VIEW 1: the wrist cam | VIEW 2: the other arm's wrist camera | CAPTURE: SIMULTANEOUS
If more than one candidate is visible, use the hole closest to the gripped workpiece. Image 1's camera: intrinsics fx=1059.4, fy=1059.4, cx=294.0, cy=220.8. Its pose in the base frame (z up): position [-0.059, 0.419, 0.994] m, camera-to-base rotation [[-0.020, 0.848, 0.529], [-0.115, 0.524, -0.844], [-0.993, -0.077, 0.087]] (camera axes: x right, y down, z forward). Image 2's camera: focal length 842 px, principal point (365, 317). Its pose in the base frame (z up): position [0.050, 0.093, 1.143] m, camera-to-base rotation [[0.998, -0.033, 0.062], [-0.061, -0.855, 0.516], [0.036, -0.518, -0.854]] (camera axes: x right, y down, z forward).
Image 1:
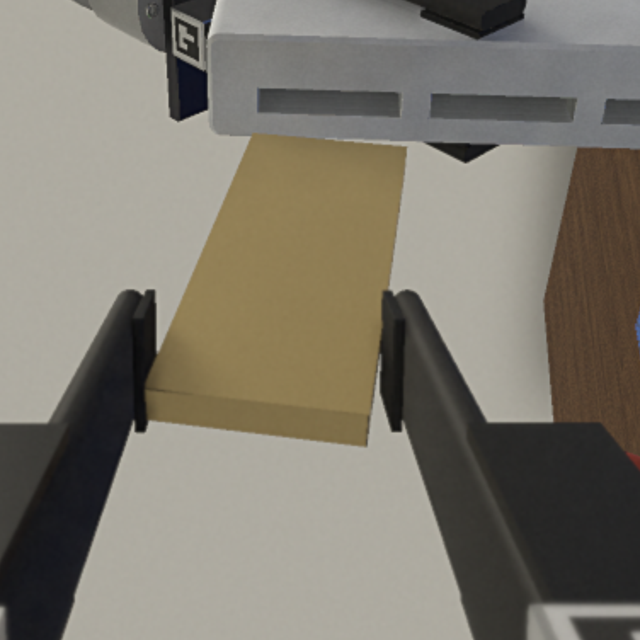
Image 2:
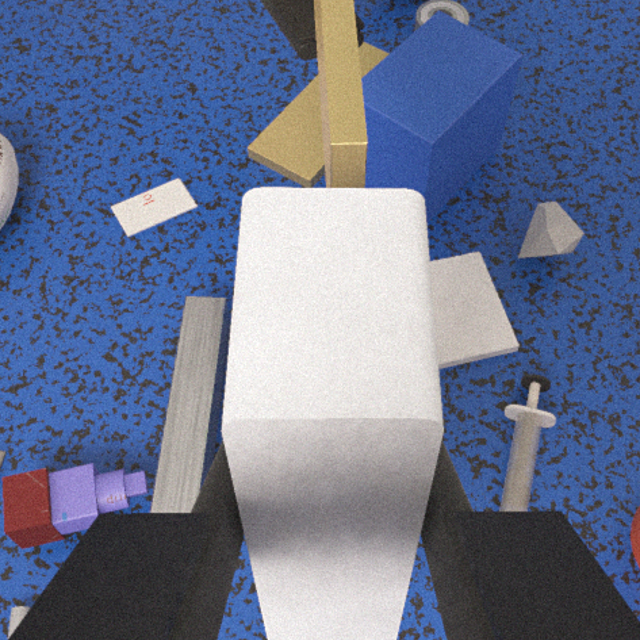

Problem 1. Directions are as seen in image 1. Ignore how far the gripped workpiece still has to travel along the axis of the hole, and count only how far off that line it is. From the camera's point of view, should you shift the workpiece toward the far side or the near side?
The far side
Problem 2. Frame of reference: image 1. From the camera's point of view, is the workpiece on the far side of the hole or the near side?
The near side
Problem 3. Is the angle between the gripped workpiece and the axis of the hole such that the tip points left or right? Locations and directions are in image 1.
Right
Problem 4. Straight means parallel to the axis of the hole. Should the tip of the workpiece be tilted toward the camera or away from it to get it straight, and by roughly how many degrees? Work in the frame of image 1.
Toward the camera, 4°
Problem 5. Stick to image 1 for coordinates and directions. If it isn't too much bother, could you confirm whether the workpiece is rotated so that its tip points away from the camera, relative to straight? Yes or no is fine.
Yes
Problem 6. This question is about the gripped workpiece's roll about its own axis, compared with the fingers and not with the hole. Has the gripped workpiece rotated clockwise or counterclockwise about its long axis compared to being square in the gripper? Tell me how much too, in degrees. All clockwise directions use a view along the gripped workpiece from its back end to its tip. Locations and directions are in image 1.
0°
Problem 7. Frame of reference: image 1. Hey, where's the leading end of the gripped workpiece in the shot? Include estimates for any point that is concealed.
(328, 152)
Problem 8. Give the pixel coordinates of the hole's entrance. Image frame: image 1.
(329, 103)
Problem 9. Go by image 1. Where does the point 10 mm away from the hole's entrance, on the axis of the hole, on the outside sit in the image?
(329, 122)
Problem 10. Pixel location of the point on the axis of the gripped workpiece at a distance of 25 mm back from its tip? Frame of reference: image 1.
(314, 205)
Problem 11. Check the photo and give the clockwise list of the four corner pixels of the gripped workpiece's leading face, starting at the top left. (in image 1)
(252, 132), (407, 146), (405, 172), (252, 158)
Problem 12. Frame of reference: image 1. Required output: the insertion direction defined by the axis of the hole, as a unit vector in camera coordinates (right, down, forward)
[0.04, -0.57, 0.82]
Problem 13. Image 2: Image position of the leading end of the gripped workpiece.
(347, 202)
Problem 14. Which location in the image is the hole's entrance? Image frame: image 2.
(351, 302)
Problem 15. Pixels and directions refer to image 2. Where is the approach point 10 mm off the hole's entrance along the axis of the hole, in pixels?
(351, 260)
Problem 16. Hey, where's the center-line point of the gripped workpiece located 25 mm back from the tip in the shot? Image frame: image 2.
(339, 109)
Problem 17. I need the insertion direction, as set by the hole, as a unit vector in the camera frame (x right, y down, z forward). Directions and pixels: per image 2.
[0.02, 0.81, -0.58]
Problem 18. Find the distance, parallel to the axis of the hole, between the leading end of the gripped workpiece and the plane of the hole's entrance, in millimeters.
25.3 mm
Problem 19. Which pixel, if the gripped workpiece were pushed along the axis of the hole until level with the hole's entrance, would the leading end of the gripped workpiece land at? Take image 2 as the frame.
(348, 302)
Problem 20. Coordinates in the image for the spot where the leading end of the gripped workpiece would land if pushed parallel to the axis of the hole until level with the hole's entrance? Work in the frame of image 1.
(329, 101)
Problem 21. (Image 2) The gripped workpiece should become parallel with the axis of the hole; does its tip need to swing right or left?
Left
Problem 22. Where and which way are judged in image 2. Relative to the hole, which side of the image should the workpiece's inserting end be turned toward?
Left
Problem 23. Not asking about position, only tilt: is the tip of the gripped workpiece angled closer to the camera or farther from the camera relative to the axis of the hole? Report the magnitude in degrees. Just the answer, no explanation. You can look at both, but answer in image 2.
7° farther
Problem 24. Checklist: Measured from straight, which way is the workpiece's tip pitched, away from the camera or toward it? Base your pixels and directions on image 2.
The tip is pitched 7° away from the camera.
